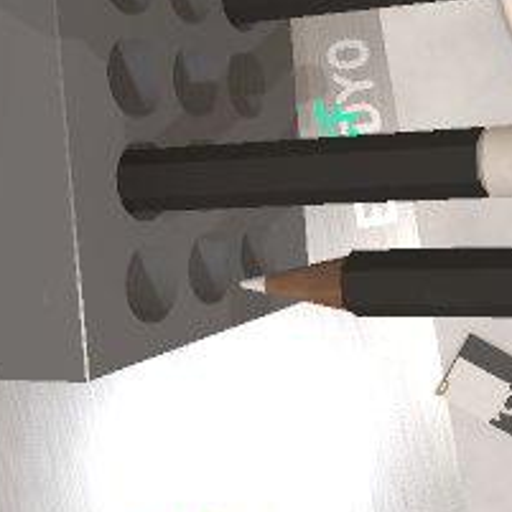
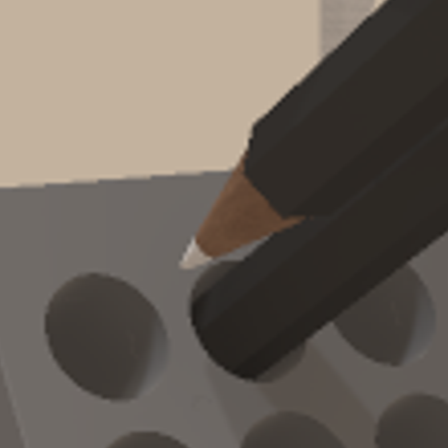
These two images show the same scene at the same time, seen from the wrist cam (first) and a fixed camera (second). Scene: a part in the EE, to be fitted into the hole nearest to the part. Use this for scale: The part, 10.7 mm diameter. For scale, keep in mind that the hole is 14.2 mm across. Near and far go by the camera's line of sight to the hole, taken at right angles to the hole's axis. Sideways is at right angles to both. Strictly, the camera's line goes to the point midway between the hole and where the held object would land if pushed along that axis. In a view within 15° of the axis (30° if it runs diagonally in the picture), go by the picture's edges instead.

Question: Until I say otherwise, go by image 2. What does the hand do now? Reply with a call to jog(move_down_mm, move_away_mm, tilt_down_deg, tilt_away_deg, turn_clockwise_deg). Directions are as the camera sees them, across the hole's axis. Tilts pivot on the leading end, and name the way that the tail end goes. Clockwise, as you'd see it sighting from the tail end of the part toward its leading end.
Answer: jog(0.2, 0.4, 0, 0, 0)

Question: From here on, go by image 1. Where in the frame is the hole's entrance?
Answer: [152, 282]

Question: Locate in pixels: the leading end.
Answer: [242, 284]

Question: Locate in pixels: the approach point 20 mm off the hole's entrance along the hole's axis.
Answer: [254, 281]

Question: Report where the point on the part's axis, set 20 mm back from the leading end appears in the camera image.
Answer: [352, 283]

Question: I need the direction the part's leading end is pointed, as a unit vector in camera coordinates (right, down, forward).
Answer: [-0.94, 0.04, 0.34]

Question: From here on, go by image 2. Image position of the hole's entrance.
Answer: [107, 336]

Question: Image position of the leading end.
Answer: [185, 264]

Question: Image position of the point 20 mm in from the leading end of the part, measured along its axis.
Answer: [290, 171]

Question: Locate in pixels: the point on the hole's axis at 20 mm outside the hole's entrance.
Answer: [201, 254]

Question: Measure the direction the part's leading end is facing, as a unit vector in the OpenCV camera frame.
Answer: [-0.42, 0.38, 0.82]

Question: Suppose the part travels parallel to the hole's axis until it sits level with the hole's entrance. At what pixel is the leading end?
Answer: [104, 337]

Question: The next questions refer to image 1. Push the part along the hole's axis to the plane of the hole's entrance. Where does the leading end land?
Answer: [152, 284]
